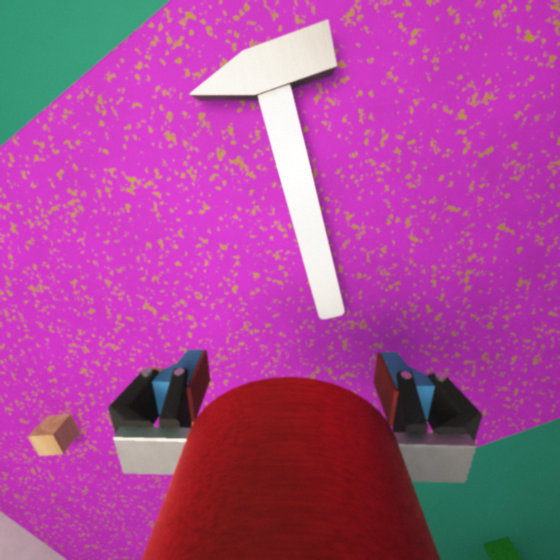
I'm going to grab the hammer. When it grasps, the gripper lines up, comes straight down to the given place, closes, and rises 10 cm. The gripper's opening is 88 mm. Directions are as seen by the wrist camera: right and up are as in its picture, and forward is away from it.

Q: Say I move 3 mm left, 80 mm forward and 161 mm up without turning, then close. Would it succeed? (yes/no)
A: yes

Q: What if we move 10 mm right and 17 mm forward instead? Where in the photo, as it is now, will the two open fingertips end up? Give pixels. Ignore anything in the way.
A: (232, 357) and (383, 359)

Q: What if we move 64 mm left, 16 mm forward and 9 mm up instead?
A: (106, 341) and (255, 343)

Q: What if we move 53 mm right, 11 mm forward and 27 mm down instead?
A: (306, 407) and (463, 410)

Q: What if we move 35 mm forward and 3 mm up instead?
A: (221, 345) and (358, 347)

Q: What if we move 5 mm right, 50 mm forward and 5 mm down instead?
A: (232, 353) and (359, 354)

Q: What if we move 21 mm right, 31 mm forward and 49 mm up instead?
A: (253, 274) and (393, 274)

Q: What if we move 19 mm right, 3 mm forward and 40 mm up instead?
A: (244, 289) and (408, 290)

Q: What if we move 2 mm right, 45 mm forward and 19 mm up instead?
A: (227, 318) and (358, 319)
